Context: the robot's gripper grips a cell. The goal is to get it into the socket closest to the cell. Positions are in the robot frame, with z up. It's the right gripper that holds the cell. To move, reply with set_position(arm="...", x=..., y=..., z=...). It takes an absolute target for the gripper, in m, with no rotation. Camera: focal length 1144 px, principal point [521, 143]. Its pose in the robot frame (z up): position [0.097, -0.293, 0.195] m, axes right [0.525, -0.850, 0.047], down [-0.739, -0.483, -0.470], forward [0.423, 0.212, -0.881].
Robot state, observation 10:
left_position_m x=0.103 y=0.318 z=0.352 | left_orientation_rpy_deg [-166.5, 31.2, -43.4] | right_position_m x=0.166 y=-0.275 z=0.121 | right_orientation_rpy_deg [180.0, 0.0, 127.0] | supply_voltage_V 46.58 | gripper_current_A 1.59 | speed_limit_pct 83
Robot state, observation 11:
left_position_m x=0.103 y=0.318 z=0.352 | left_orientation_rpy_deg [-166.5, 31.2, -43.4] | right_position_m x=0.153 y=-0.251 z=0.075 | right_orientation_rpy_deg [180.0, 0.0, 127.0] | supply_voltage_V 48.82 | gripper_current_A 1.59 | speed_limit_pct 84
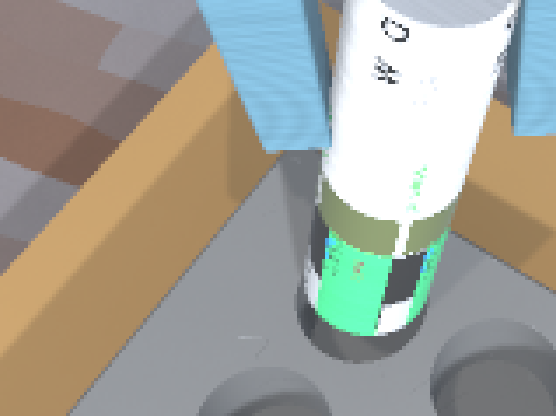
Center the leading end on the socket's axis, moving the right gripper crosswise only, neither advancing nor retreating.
set_position(arm="right", x=0.151, y=-0.251, z=0.075)
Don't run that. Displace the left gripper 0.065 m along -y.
set_position(arm="left", x=0.103, y=0.253, z=0.352)
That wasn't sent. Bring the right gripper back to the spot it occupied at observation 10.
set_position(arm="right", x=0.166, y=-0.275, z=0.121)
